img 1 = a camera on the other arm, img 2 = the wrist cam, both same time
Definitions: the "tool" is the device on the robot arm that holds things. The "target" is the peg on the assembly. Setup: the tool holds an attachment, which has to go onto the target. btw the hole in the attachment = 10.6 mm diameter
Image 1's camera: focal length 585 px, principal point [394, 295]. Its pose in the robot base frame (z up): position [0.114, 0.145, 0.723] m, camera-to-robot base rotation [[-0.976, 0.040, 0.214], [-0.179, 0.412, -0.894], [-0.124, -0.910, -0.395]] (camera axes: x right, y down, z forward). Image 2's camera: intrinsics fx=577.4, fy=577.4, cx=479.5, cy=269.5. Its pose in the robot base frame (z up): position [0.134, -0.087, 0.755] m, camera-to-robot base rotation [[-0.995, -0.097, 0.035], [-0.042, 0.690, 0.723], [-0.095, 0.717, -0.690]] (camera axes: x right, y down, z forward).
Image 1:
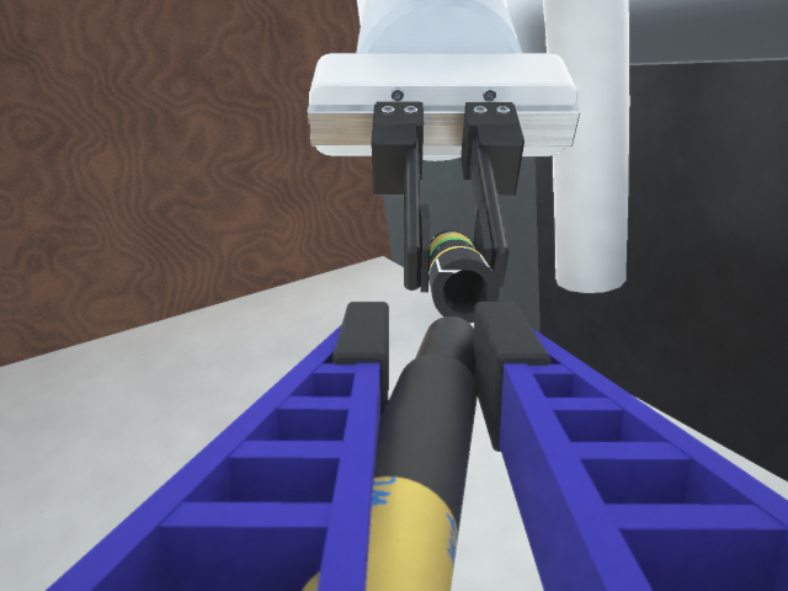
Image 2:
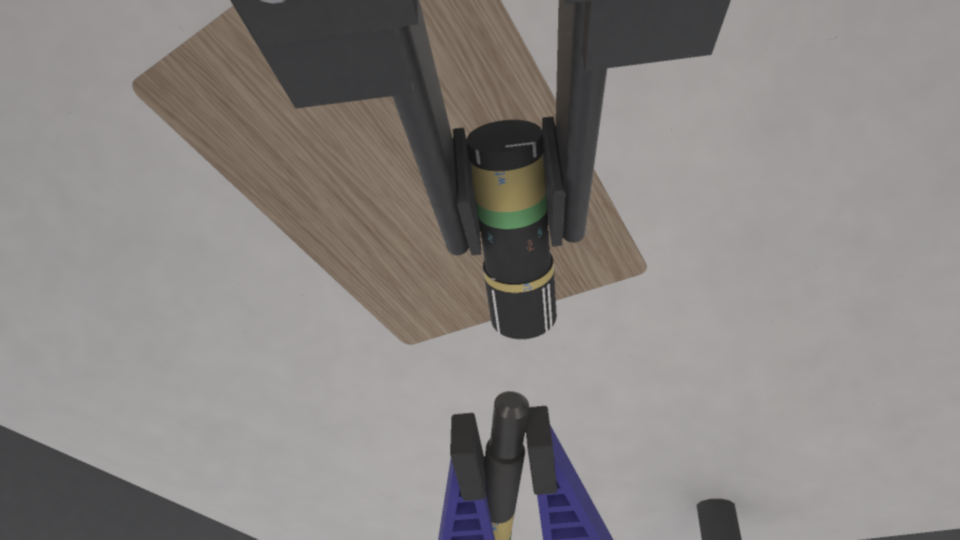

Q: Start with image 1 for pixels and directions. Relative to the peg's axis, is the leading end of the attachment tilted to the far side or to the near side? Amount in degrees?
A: Near side, 3.5°

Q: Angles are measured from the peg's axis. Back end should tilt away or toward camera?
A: toward

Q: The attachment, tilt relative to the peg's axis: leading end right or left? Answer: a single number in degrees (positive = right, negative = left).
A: 9.8

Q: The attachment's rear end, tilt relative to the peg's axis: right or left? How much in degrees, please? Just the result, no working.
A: Left, 9.8°
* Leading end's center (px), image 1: [465, 292]
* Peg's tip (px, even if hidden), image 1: [452, 338]
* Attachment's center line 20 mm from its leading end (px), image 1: [457, 272]
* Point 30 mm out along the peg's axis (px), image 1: [465, 293]
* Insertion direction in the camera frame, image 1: [-0.19, 0.28, -0.94]
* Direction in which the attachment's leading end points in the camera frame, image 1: [-0.02, 0.26, -0.96]
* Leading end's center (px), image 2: [523, 317]
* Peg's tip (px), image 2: [512, 400]
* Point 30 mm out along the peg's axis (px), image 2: [523, 318]
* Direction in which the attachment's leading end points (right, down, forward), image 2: [0.13, 0.79, 0.60]
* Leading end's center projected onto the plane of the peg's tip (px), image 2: [512, 400]
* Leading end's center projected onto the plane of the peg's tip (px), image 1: [452, 337]

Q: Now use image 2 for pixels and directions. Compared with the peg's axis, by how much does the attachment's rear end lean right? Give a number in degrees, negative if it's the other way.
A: -10.4
